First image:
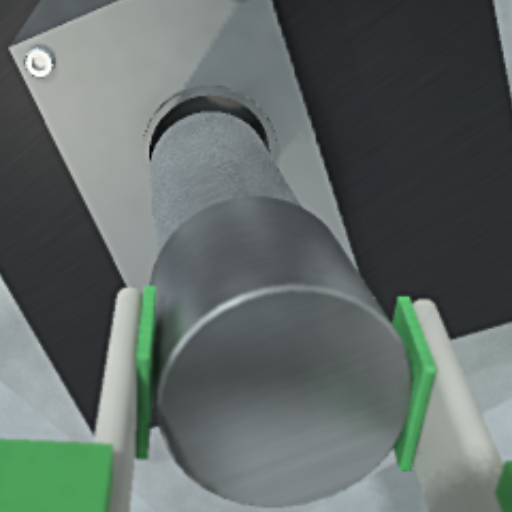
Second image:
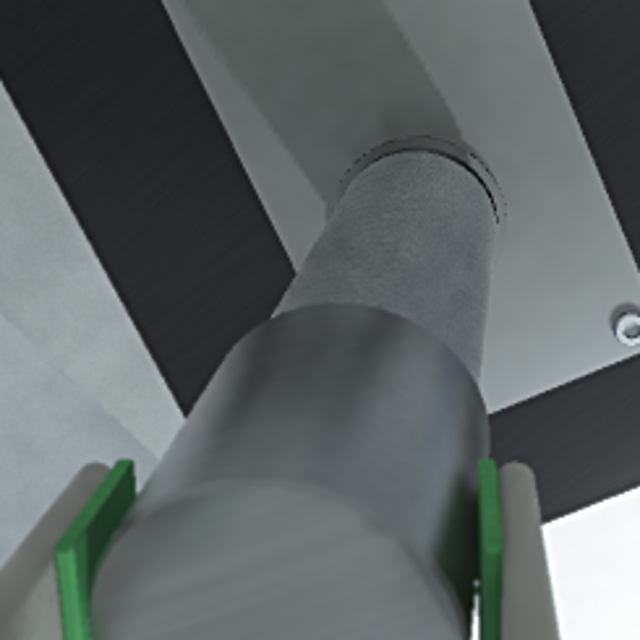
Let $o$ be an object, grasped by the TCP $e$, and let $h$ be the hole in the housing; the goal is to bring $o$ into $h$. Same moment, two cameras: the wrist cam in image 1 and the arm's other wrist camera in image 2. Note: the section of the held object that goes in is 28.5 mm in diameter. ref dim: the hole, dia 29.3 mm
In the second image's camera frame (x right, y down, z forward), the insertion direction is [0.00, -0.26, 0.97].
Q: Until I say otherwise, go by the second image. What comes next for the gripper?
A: Swing the object's tail end 5 degrees to the right and 7 degrees toward the top of the picture, pivoting on its leading end. Move the object 1 mm toward the bottom of the picture. Then guide it straight in.
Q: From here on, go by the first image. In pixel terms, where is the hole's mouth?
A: [209, 154]
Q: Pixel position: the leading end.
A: [209, 172]
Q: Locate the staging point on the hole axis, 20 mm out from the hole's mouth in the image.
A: [209, 188]
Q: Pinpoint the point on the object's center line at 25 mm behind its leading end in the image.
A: [220, 205]
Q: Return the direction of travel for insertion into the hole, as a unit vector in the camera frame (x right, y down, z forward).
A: [0.04, -0.56, 0.83]
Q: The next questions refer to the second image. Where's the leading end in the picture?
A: [416, 229]
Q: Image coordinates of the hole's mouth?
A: [418, 226]
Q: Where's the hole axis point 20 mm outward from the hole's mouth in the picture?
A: [414, 250]
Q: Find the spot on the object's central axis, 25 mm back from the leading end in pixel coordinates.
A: [398, 282]
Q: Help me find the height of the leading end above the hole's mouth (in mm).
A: 8 mm
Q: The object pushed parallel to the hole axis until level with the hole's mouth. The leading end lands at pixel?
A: [418, 220]
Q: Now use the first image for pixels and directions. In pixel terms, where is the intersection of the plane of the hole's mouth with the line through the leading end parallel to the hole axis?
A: [209, 159]
